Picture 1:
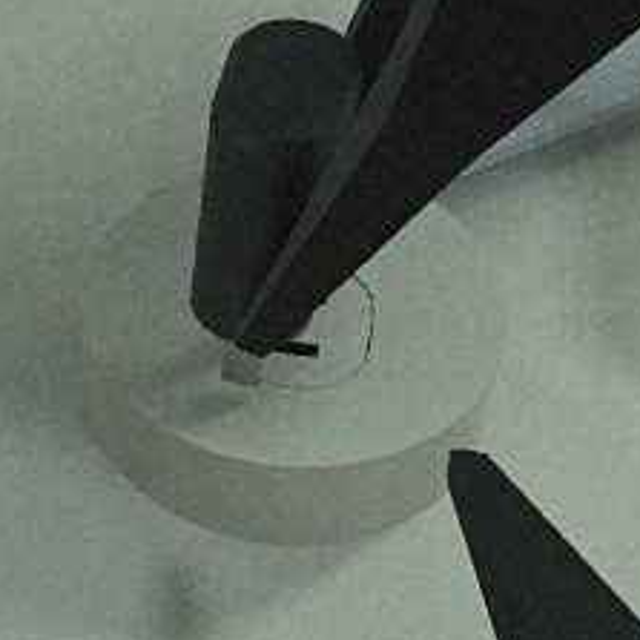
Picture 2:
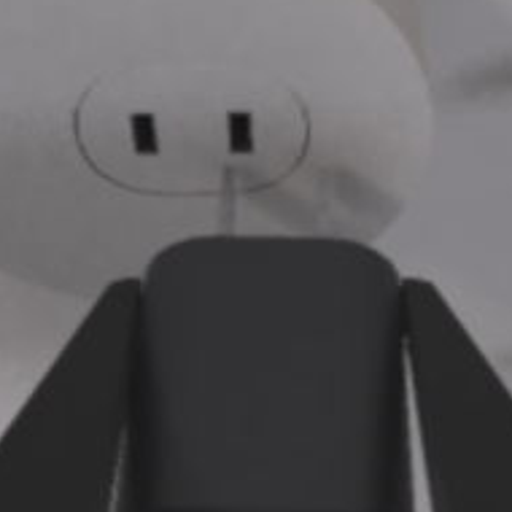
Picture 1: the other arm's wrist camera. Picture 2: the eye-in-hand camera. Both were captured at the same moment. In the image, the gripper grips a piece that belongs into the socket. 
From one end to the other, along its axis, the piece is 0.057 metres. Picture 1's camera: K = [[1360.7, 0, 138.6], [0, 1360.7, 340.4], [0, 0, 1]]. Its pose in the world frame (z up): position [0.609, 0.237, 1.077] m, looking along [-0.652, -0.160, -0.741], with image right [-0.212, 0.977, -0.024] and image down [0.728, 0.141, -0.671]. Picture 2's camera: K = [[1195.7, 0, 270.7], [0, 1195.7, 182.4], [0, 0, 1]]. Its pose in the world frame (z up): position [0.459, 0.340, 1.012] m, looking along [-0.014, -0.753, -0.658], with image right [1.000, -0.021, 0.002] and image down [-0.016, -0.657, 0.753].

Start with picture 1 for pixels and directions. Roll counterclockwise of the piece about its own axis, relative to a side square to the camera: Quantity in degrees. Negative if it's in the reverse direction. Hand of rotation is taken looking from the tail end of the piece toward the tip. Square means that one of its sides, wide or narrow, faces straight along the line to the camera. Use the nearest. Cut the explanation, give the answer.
-4
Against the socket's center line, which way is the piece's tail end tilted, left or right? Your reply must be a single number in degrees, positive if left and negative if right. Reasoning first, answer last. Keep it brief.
Tip at [246, 354]
50 mm back along its center line: [284, 118]
If it were straight, that would be at [258, 120]
The difference has a component of 25.6 px right
At about 7.07 px/mm, that's 25.6 / 7.07 = 3.6 mm
Its tail end leans asin(3.6 / 50) = 4° that way, so its tip points left
Answer: -4
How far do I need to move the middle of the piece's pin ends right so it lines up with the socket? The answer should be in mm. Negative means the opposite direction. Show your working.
Tip at [246, 354], socket at [299, 321]
Gap along the axis ≈ 1.7 mm
Pushed straight in, it lands at [245, 361]
Its miss has a component of 51.0 px left
Scale that way ≈ 5.84 px/mm
Offset = 51.0 / 5.84 = 8.7 mm
Answer: +8.7
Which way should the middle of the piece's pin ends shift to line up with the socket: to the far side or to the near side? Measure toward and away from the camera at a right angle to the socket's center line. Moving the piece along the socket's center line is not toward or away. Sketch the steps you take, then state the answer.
Picture 1: tip at [246, 354], socket at [299, 321]
Picture 2: tip at [276, 180], socket at [192, 134]
Let g be the gap along the axis, d the offset away from picture 1's camera, and s the offset to the right in picture 1
s ≈ -8.7 mm
In picture 1 it looks -6.4 mm out along the axis: 0.68 g + 0.73 d + 0.02 s = -6.4
In picture 2 it looks 11.7 mm across the axis (right is positive): -0.98 d - 0.2 s = 11.7
Solving: g = 1.8 mm, d = -10.2 mm
Answer: far side
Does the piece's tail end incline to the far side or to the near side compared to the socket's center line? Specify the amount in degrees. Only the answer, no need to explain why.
1 deg to the far side
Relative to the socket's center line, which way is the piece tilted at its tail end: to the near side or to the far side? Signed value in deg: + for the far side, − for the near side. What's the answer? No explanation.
+1
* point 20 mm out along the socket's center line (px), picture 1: [307, 238]
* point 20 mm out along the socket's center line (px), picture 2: [185, 253]
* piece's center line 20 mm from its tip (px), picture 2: [272, 293]
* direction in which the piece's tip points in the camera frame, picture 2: [0.03, -0.71, 0.71]
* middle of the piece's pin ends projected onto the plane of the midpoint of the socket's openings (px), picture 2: [275, 171]
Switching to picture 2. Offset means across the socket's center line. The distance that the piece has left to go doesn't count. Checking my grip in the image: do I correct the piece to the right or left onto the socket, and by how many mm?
Left, 11.4 mm
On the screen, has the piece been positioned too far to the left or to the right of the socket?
It has been positioned too far to the right.
